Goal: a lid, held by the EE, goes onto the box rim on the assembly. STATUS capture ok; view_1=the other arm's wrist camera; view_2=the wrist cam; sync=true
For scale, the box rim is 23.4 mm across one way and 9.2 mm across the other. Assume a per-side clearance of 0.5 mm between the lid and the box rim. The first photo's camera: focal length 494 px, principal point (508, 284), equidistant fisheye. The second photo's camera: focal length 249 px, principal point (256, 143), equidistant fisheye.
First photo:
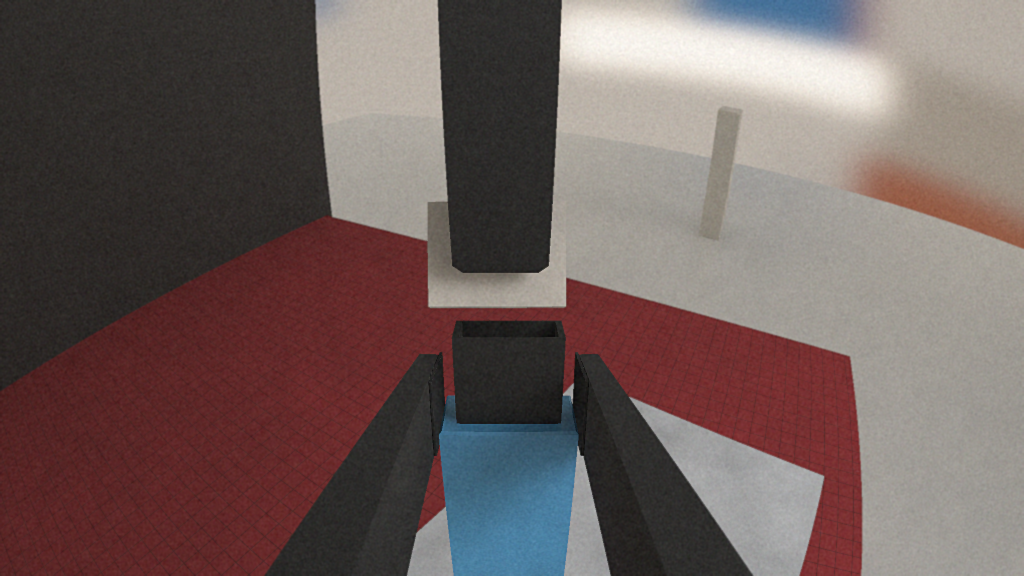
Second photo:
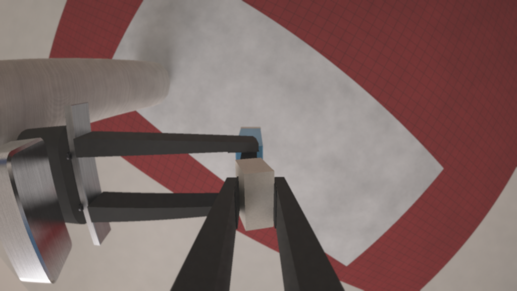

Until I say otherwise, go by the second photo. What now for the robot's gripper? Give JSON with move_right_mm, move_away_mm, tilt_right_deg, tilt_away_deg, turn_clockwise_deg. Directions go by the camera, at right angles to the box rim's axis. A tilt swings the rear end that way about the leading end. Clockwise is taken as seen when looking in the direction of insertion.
{"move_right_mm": 0.1, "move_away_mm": 2.3, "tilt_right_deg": -14, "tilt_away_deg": 1, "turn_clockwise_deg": 0}

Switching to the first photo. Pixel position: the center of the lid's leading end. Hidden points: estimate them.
(497, 304)

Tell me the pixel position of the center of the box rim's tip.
(508, 328)

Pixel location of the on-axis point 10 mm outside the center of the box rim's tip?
(508, 284)

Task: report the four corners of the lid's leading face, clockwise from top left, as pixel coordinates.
(428, 308), (437, 301), (559, 300), (566, 307)

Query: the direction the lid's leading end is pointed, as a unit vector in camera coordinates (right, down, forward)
[0.01, 1.00, 0.08]

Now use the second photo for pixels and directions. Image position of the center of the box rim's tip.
(248, 184)

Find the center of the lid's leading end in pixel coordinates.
(248, 184)

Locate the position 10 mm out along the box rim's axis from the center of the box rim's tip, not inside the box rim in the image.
(248, 192)

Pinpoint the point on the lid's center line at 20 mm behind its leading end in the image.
(259, 201)

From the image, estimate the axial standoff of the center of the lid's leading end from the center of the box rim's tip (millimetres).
5.6 mm

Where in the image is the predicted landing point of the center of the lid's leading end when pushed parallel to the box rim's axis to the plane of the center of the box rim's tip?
(248, 180)

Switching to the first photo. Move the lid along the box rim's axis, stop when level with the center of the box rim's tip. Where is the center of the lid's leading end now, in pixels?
(498, 328)
